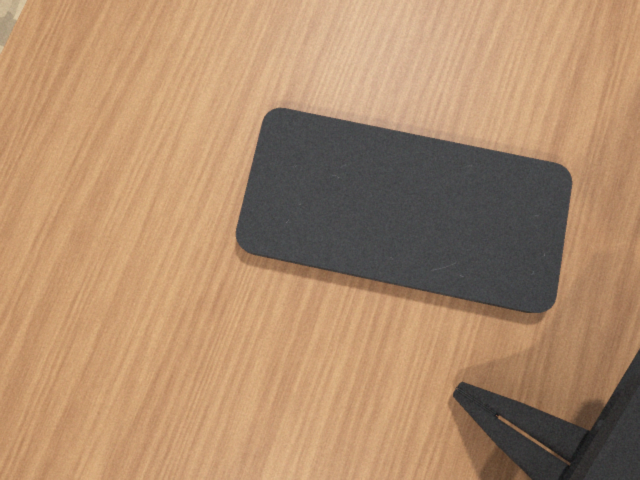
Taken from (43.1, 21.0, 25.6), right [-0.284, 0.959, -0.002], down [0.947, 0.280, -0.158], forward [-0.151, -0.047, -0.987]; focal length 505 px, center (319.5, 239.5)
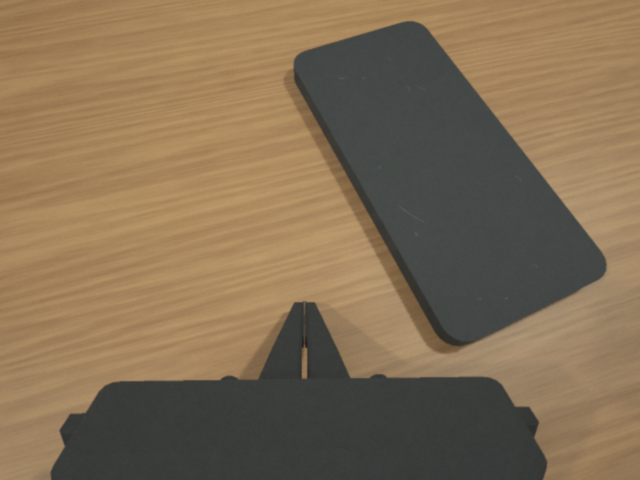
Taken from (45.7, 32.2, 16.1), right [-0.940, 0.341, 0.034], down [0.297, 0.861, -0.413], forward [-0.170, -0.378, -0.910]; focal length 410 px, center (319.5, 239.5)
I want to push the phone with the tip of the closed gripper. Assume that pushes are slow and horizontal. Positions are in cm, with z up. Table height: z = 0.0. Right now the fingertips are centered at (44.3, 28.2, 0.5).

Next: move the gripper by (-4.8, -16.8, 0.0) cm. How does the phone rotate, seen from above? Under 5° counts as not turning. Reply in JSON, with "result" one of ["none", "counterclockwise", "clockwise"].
{"result": "none"}

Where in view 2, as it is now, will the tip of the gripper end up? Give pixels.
(287, 2)

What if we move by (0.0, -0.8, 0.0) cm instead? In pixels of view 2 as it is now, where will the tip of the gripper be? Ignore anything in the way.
(298, 288)

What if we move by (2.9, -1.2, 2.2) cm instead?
(210, 285)

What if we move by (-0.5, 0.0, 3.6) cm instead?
(320, 269)

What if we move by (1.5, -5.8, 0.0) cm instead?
(227, 194)
